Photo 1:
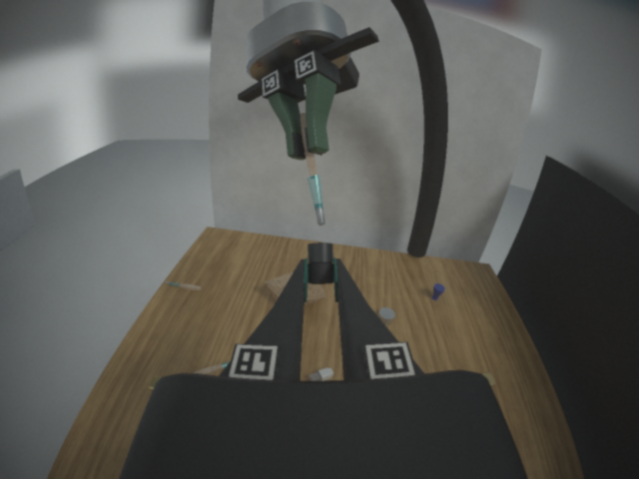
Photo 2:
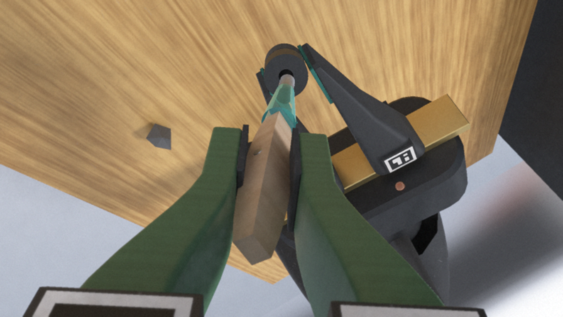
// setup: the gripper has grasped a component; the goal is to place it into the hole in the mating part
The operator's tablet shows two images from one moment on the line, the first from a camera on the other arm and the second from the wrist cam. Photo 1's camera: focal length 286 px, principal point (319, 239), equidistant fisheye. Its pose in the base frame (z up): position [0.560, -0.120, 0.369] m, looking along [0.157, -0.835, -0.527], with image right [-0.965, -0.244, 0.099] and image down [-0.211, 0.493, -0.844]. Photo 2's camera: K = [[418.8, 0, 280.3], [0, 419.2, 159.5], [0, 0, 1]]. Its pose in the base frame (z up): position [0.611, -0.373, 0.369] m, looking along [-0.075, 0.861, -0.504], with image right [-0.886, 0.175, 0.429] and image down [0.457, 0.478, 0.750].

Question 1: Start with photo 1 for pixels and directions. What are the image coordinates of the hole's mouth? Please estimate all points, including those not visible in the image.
(320, 244)
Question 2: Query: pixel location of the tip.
(321, 224)
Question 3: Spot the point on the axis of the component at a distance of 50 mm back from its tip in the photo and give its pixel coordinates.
(309, 149)
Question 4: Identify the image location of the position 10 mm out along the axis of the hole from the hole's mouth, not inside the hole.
(320, 227)
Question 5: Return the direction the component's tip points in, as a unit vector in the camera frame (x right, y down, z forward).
[0.16, 0.98, -0.07]
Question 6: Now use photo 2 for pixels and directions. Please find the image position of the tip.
(287, 80)
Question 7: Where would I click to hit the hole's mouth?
(286, 76)
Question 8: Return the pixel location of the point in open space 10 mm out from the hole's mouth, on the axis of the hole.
(286, 83)
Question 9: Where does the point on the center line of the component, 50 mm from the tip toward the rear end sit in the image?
(270, 162)
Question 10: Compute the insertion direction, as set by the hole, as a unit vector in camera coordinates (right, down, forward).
[-0.02, -0.41, 0.91]
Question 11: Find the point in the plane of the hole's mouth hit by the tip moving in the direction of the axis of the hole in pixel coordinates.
(286, 72)
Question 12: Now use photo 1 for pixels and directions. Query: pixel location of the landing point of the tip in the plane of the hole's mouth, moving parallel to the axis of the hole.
(321, 244)
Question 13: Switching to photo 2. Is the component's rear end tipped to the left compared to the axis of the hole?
yes
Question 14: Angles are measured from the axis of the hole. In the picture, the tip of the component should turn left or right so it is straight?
left
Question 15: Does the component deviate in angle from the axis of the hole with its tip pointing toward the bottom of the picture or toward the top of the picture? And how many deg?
up, 7°
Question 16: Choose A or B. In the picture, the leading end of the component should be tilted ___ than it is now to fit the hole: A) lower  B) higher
A
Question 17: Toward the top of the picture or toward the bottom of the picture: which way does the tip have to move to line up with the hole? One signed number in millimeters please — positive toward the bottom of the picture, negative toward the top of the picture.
1.6
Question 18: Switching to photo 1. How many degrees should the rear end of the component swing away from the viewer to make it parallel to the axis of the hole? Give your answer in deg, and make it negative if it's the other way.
3
